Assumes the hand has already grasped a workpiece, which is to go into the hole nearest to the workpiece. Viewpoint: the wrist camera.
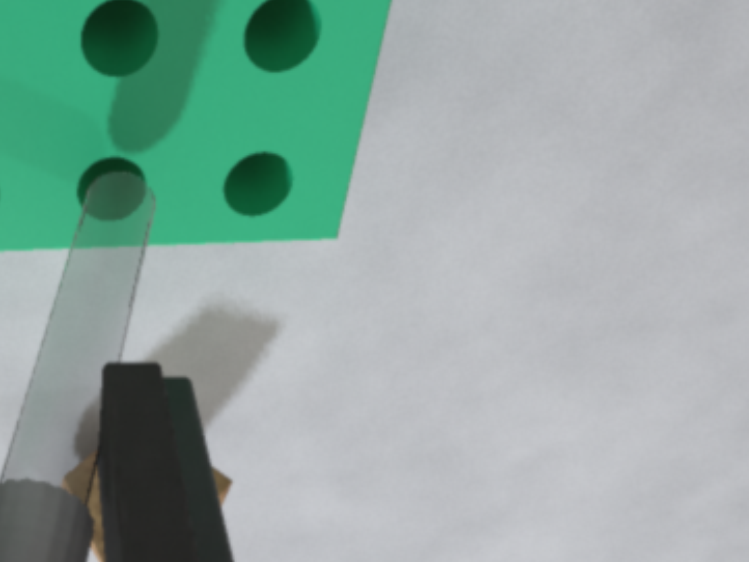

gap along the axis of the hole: 8 mm
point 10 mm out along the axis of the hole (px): x=118, y=219
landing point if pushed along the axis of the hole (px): x=116, y=177
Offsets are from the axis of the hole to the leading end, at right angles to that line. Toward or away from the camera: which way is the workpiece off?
Toward the camera
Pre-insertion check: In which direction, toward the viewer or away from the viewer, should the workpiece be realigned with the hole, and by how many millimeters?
Away from the viewer, 2 mm
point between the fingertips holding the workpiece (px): x=35, y=418
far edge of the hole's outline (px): x=119, y=219
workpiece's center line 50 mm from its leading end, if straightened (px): x=171, y=395
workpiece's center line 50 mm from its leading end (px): x=60, y=427
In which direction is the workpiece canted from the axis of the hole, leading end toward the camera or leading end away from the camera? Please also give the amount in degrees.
toward, 3°
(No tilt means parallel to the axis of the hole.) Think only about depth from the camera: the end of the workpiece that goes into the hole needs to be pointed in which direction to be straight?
Away from the camera
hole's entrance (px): x=111, y=189
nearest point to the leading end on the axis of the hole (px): x=117, y=212
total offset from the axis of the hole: 2 mm
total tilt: 17°
